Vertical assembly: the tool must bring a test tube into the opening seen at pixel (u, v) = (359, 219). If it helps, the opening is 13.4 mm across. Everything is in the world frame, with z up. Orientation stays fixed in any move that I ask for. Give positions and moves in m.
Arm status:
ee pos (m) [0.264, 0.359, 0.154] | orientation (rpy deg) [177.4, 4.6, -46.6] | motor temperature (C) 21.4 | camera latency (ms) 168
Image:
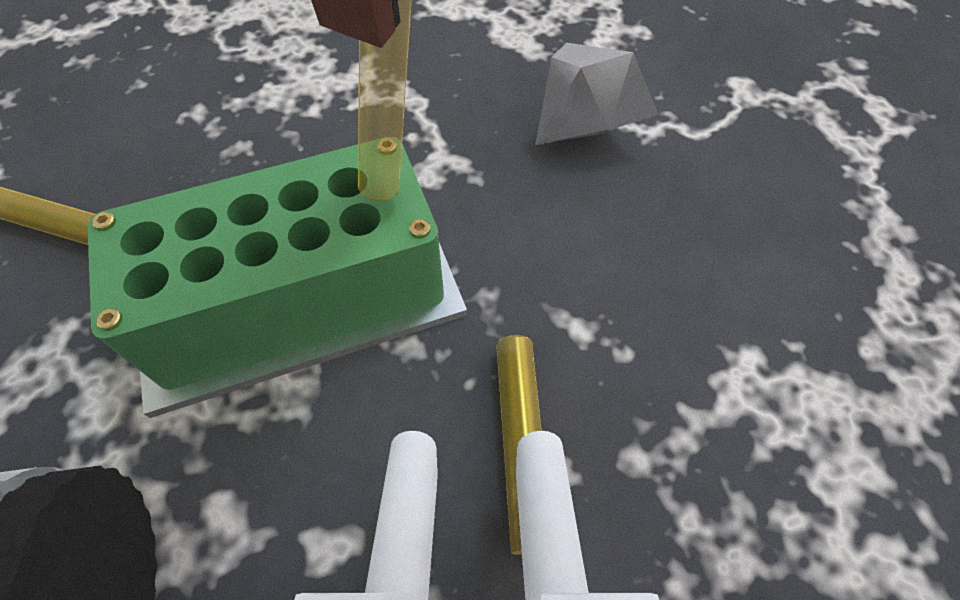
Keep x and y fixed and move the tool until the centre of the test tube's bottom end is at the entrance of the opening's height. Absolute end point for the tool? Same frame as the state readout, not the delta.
[0.264, 0.359, 0.147]
